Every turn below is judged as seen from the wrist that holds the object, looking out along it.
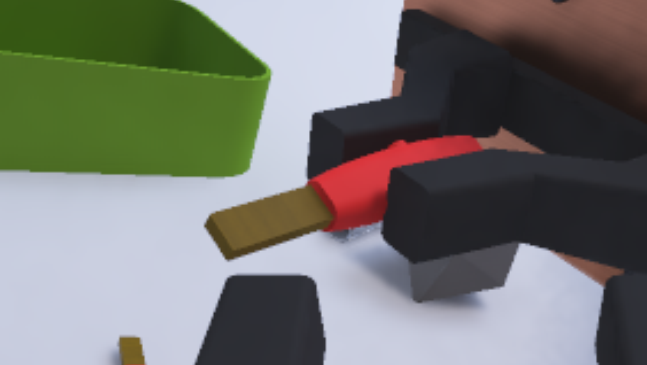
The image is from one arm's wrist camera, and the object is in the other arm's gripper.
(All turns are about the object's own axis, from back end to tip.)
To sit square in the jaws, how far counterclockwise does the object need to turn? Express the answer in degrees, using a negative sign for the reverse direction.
-28
